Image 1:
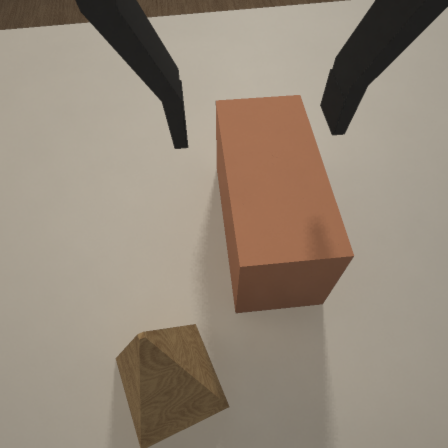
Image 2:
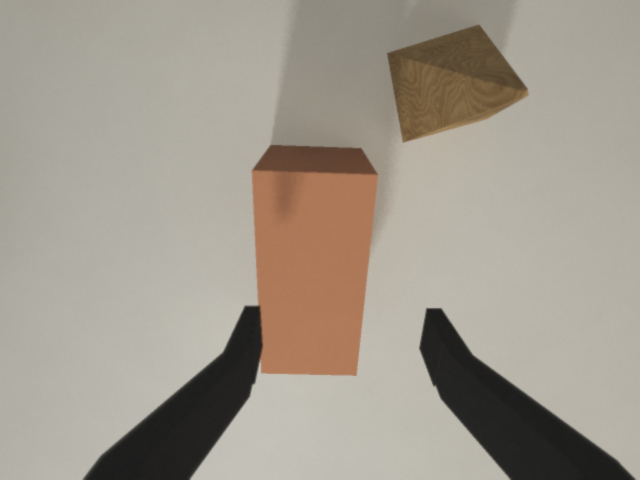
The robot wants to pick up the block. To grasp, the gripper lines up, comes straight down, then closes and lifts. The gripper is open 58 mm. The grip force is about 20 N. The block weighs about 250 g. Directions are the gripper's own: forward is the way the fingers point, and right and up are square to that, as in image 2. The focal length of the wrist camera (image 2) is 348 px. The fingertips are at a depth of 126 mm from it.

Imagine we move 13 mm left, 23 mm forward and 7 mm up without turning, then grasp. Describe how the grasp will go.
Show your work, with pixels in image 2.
Open fingertips: (237, 277) and (378, 279)
Their height above the table: 63 mm
Way in: clear.
Between the pads: nothing. They close 7 mm short of it.
Answer: The fingers miss it, and close on air.

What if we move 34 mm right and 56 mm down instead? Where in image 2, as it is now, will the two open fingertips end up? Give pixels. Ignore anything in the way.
(348, 432) and (483, 433)

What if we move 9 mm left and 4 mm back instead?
(233, 333) and (398, 335)
